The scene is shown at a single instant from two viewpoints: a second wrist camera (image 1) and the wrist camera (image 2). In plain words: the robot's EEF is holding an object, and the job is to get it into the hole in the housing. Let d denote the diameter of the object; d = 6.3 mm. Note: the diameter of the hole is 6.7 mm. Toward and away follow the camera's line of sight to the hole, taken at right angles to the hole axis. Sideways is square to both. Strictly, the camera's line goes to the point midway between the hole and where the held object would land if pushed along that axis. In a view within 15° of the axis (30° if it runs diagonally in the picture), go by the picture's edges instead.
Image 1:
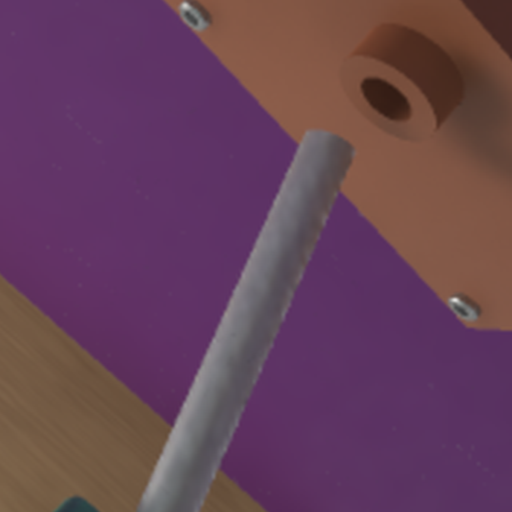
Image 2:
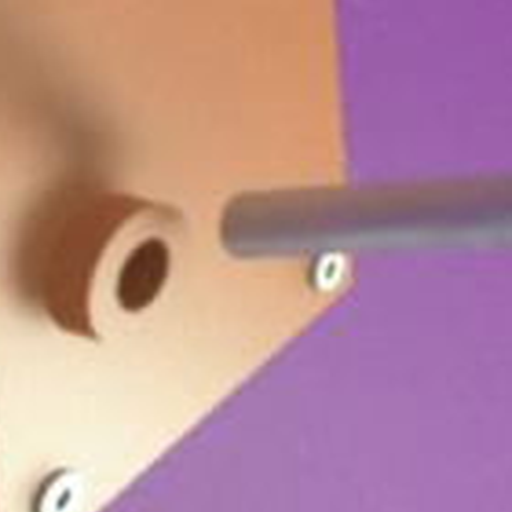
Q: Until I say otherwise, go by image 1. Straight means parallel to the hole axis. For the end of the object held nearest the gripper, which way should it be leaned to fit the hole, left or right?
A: left
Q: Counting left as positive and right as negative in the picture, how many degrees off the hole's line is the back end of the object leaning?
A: -17°
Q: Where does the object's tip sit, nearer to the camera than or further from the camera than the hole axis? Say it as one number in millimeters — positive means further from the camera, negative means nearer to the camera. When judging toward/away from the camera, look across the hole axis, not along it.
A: 9
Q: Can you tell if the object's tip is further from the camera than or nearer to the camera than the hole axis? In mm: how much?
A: Further, 9 mm
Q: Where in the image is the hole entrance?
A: (386, 99)
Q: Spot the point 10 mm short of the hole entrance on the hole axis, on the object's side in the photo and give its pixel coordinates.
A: (330, 163)
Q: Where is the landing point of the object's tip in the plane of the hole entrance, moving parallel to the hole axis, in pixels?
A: (351, 119)
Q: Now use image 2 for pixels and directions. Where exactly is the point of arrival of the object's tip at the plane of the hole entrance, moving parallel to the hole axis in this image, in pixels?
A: (210, 216)
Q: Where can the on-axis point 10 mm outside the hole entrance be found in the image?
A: (231, 299)
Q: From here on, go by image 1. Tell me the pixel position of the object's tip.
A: (330, 143)
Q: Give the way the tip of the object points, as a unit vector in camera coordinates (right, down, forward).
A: [0.43, -0.89, 0.17]
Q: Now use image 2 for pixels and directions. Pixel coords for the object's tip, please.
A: (244, 225)
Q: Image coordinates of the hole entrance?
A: (143, 275)
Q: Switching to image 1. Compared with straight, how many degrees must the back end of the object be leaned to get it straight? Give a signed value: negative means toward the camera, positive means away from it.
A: -3°
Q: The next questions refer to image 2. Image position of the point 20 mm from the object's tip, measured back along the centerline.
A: (407, 215)
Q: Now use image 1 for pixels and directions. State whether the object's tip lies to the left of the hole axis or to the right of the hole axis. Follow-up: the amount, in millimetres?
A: Left, 2 mm
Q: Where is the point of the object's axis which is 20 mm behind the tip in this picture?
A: (262, 295)
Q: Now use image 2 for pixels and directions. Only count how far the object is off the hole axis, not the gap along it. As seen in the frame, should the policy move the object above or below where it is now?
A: Below
